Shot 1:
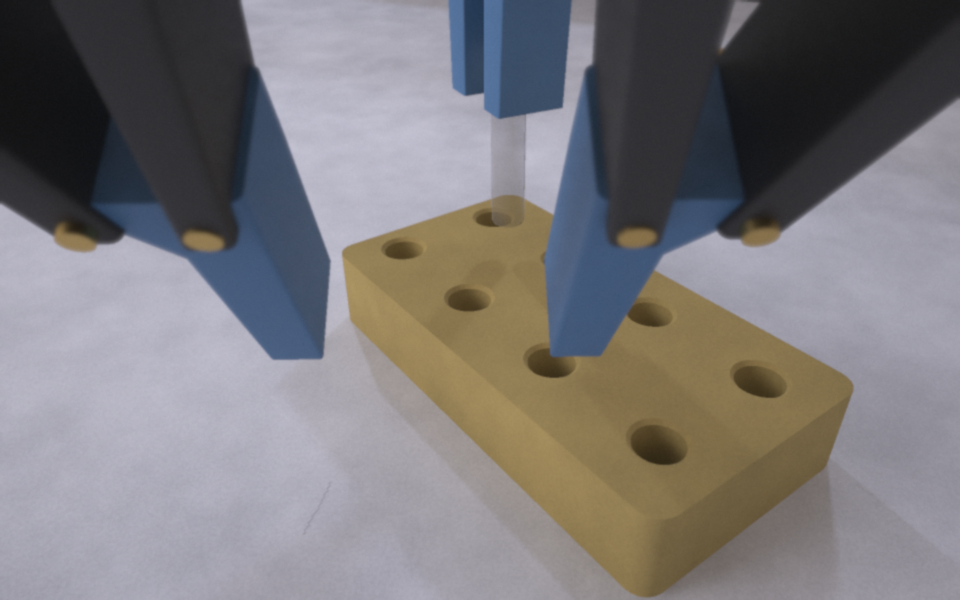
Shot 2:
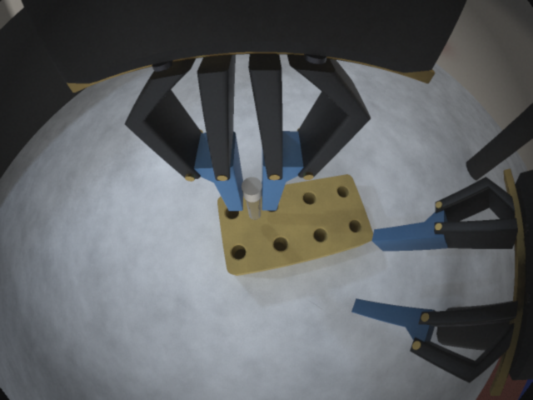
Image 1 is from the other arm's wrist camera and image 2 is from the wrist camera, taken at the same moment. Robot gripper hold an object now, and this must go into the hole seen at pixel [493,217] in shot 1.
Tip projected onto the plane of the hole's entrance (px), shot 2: (255, 217)

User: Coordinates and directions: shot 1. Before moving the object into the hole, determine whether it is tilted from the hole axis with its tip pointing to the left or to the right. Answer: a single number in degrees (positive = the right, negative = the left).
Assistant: 0.6
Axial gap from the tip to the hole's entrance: 10 mm
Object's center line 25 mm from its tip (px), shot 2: (253, 203)
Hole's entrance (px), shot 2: (231, 212)

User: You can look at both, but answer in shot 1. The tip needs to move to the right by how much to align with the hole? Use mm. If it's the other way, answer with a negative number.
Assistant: -5

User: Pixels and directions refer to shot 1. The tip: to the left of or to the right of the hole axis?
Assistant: Right
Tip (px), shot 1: (508, 220)

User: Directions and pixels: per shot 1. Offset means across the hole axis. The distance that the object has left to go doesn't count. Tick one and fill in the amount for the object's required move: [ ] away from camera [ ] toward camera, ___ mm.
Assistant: Away from camera, 22 mm

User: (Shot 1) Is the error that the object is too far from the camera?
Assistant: No
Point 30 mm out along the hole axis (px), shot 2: (227, 199)
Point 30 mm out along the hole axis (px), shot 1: (494, 137)
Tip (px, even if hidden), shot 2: (254, 214)
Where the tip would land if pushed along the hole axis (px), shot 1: (507, 246)
